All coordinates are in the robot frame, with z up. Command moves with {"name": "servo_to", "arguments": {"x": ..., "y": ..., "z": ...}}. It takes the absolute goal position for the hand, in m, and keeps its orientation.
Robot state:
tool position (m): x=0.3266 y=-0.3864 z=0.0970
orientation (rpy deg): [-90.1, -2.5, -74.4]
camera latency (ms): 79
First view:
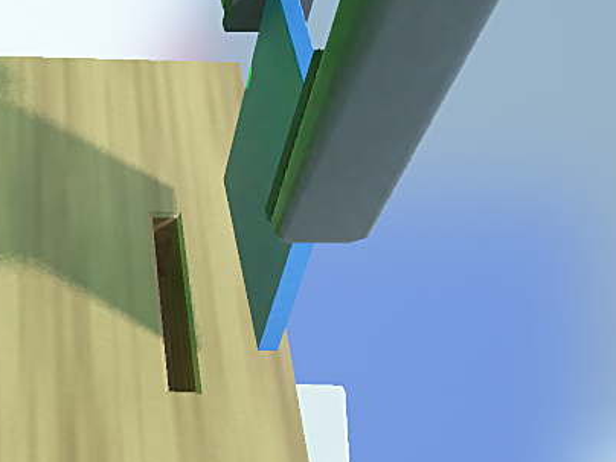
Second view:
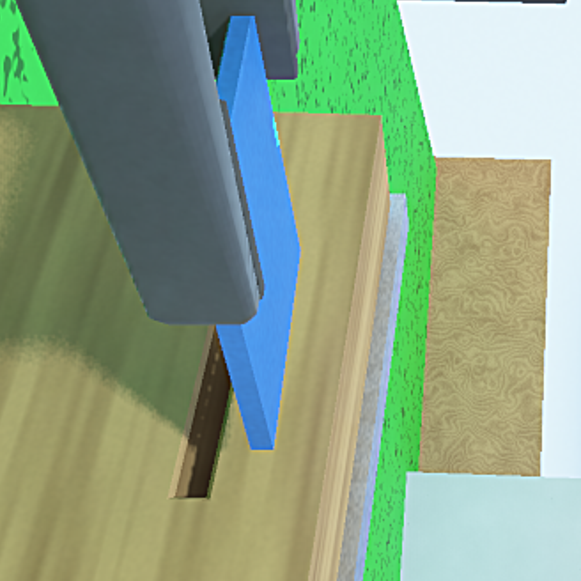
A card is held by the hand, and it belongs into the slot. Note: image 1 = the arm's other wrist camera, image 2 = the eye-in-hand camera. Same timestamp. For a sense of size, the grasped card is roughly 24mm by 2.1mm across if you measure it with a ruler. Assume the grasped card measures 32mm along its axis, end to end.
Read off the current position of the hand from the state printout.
x=0.3266 y=-0.3864 z=0.0970
